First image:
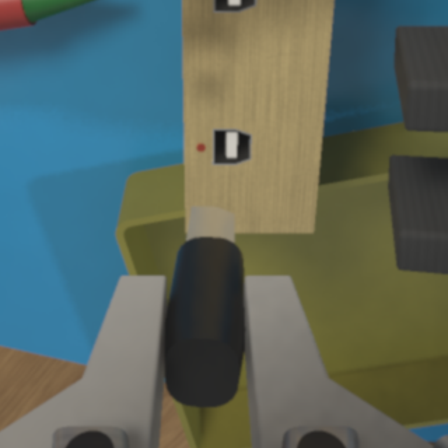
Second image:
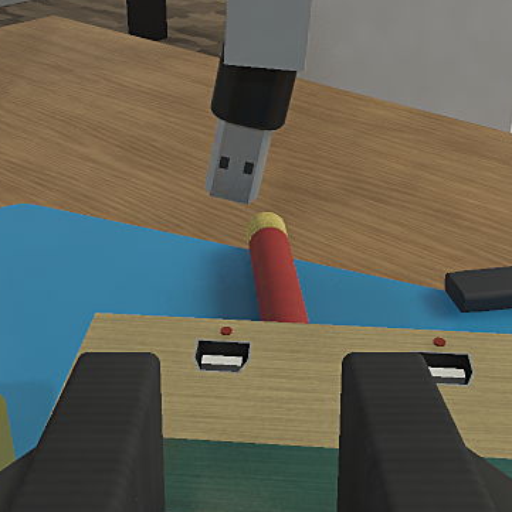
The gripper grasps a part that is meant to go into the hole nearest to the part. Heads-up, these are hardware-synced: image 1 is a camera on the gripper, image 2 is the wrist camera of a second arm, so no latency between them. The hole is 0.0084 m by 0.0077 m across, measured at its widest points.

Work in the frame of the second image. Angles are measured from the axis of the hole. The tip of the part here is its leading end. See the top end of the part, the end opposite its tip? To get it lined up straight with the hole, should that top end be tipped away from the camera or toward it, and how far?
Toward the camera, 2 degrees.
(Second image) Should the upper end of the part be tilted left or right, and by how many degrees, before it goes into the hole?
Left, 12 degrees
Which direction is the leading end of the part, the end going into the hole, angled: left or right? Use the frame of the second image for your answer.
left
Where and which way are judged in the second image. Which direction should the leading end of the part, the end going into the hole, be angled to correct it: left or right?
right
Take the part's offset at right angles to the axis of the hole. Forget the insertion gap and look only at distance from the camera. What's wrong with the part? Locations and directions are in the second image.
Too far from the camera.
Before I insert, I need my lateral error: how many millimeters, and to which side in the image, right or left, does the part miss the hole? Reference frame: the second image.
1.6 mm, right
